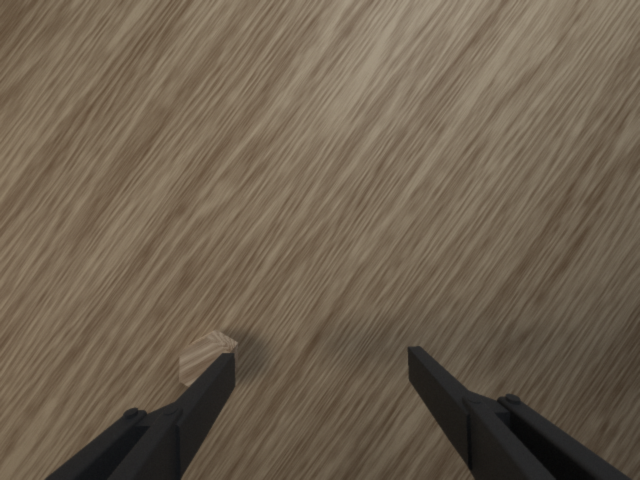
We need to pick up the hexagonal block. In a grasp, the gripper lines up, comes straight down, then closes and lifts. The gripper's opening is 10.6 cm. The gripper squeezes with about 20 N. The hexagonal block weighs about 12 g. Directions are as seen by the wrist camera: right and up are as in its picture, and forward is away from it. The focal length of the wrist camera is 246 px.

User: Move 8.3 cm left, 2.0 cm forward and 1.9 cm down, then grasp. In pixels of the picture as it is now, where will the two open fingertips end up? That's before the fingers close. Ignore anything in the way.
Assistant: (124, 381) and (277, 376)

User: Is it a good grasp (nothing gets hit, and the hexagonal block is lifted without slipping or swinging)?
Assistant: No.

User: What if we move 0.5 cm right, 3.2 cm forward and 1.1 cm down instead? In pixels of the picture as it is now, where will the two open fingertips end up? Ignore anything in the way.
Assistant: (256, 362) and (399, 357)

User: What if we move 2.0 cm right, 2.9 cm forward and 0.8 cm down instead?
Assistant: (276, 360) and (421, 355)

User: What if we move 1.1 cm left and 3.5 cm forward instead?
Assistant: (236, 345) and (376, 340)
